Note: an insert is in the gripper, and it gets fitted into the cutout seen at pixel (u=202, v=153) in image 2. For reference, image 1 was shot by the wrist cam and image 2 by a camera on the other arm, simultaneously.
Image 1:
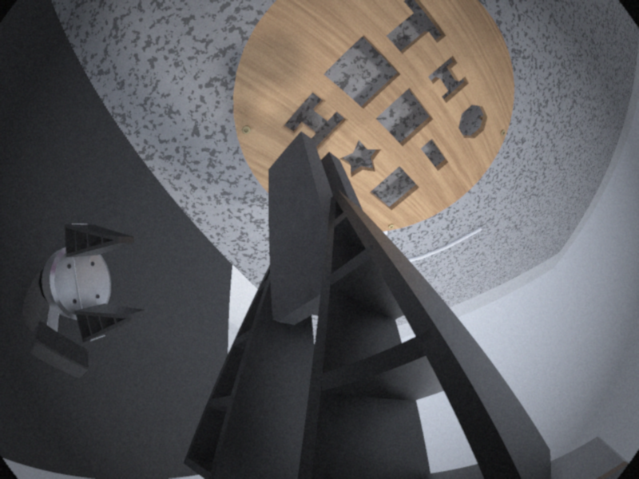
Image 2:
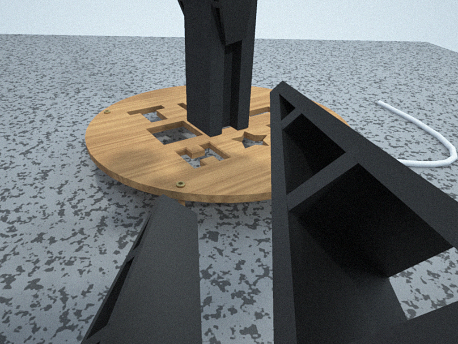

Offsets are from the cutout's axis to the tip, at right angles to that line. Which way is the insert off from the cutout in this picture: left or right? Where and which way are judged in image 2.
right
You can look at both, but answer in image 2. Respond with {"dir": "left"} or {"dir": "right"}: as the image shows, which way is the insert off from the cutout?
{"dir": "right"}
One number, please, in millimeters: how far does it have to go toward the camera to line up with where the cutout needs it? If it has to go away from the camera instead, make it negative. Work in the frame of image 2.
-15.5 mm
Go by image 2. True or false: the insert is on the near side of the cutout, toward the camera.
True
